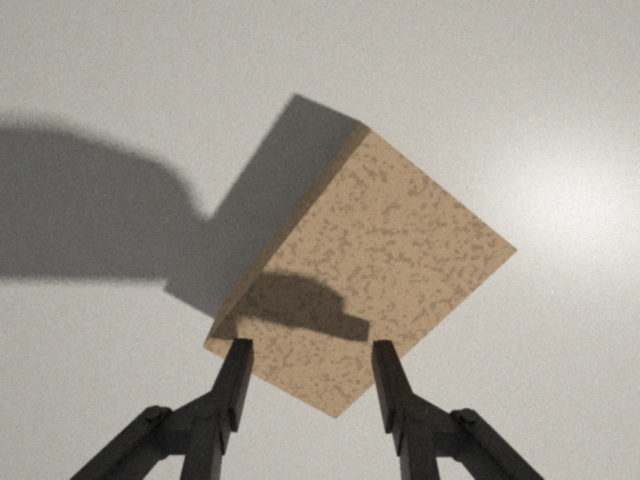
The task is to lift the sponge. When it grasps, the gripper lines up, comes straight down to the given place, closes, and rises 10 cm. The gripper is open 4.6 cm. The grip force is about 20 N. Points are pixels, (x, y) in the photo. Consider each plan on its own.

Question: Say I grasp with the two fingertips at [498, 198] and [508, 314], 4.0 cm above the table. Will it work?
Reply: No

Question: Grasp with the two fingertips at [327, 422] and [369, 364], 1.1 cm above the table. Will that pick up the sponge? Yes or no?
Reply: No

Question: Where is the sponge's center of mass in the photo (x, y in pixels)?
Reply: [347, 281]
